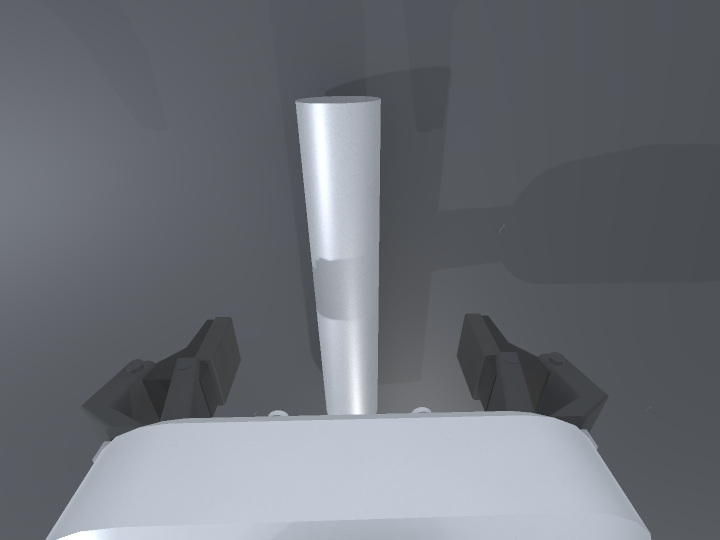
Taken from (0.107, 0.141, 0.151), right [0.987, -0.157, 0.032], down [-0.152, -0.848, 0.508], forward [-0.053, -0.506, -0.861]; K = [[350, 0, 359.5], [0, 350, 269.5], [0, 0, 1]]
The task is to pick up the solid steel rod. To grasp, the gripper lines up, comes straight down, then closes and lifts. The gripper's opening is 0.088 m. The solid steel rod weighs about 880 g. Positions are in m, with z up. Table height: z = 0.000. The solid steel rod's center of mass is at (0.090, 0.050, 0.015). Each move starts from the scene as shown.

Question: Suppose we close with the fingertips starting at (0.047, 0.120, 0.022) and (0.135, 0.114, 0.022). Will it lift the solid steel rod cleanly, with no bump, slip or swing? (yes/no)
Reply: no

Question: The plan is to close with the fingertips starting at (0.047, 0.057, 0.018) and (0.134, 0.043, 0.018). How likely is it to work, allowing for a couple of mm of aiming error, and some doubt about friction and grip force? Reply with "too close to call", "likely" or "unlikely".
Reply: too close to call
